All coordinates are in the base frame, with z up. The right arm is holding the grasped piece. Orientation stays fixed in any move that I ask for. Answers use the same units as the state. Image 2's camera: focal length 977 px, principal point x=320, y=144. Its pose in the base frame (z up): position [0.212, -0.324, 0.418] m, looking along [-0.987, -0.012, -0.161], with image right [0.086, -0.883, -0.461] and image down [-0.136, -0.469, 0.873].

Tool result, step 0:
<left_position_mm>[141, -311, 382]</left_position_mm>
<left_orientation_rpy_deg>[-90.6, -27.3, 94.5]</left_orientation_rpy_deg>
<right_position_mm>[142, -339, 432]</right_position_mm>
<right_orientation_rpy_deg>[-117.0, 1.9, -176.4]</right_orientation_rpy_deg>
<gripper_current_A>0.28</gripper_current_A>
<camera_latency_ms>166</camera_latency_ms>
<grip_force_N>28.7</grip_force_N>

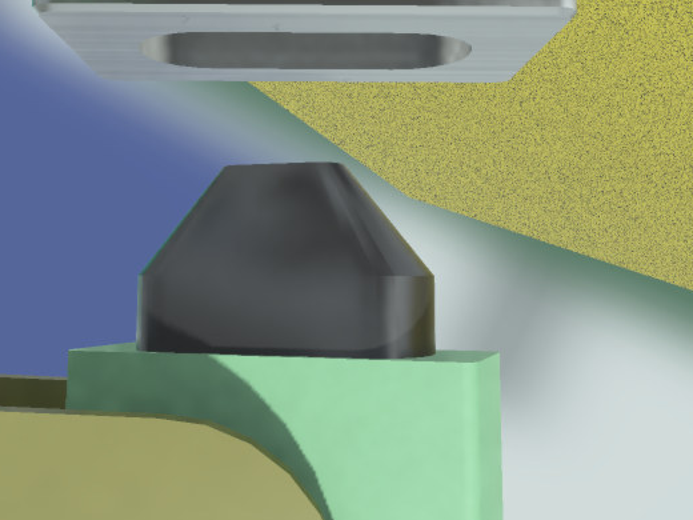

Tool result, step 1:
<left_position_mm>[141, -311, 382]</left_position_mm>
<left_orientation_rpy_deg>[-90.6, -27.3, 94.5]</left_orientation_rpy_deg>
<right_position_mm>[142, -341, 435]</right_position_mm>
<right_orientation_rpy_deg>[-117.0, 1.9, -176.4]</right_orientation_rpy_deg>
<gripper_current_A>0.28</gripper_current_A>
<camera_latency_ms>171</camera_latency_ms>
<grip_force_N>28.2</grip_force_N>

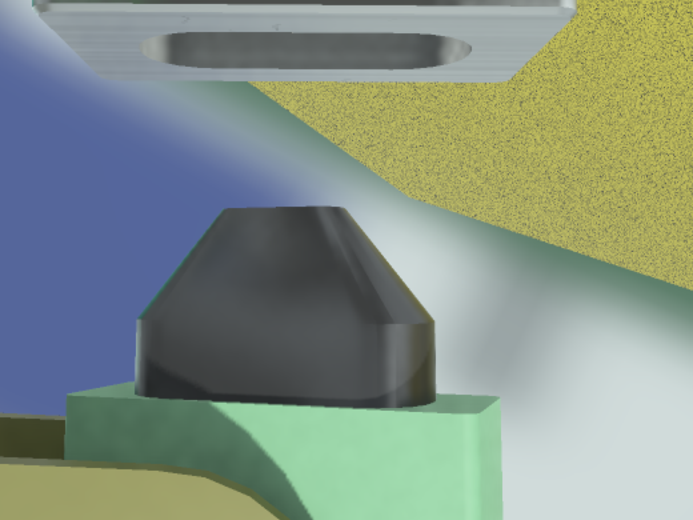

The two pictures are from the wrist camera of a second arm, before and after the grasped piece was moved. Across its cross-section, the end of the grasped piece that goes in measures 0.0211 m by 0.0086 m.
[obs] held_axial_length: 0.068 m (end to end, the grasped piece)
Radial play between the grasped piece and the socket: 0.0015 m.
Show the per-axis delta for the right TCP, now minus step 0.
[0, -2, 3]
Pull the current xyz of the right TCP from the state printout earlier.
[142, -341, 435]
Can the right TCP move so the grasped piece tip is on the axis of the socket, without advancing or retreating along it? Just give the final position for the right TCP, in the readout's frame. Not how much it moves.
[141, -342, 434]
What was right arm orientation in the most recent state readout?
[-117.0, 1.9, -176.4]
